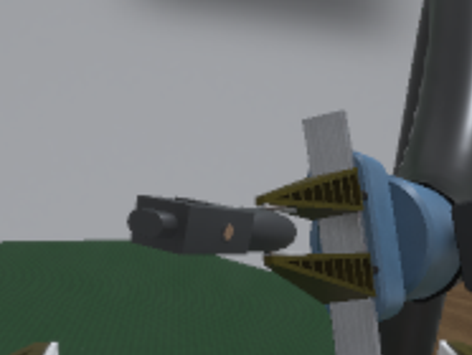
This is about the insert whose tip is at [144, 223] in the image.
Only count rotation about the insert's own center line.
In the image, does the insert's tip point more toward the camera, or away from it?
toward
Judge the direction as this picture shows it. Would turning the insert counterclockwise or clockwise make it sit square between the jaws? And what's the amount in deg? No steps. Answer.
counterclockwise, 21°
